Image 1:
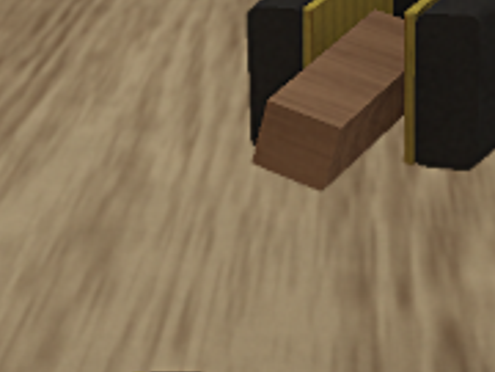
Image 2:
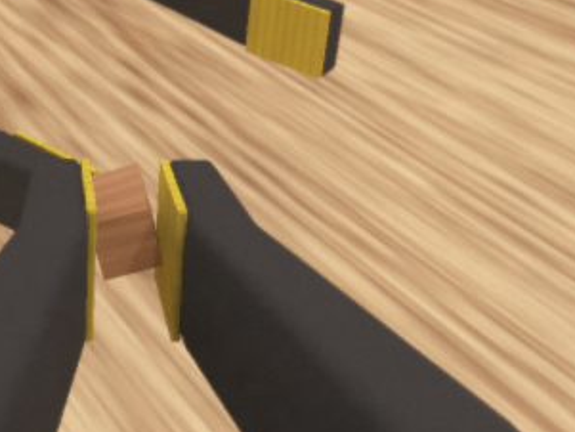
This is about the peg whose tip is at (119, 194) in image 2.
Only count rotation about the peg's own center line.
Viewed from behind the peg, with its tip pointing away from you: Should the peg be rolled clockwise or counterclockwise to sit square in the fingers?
clockwise

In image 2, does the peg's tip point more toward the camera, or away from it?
away

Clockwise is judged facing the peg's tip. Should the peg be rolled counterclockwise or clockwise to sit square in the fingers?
counterclockwise

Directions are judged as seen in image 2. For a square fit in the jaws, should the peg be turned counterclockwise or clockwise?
clockwise

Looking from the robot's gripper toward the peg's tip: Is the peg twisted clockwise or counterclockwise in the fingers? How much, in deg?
17 degrees counterclockwise
